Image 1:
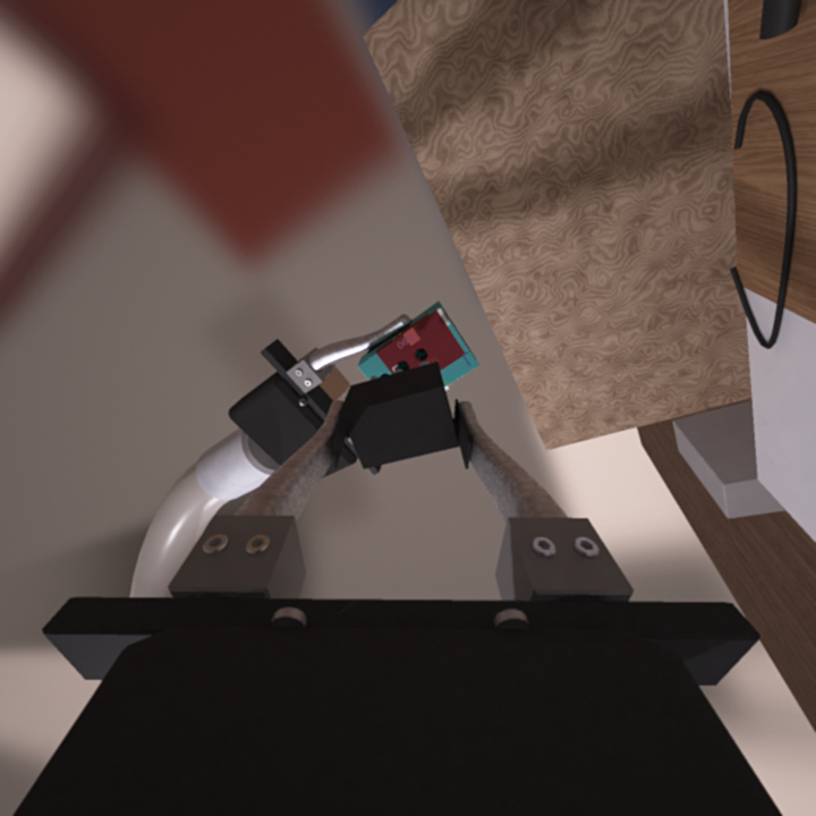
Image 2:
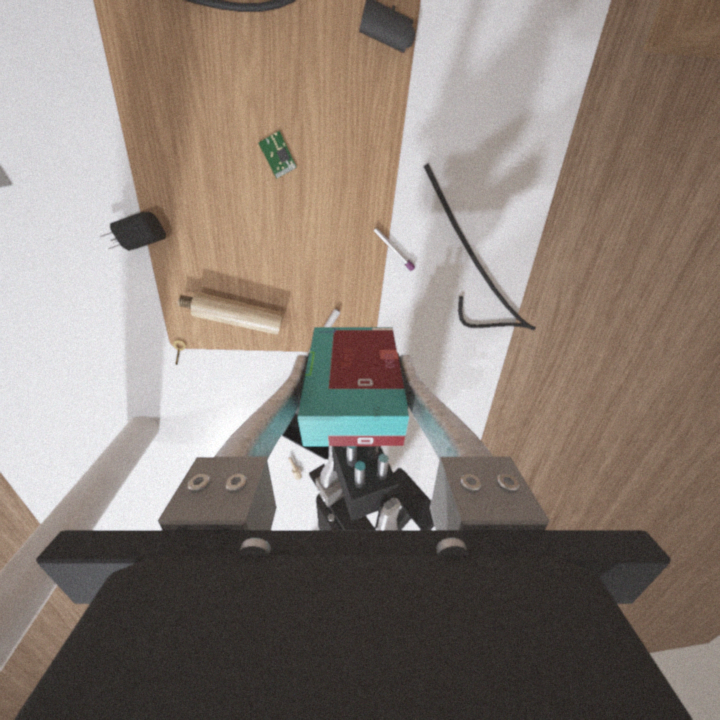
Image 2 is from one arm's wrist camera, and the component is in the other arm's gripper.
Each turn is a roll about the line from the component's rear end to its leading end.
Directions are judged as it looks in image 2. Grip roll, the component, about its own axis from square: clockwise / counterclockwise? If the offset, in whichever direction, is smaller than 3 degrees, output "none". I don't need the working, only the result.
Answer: Clockwise

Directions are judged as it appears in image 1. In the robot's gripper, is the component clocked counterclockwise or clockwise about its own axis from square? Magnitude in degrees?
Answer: Counterclockwise, 17 degrees

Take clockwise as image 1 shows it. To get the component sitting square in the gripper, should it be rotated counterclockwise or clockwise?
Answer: Clockwise

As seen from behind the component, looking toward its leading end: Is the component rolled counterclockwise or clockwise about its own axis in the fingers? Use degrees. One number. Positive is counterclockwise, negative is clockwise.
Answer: 17
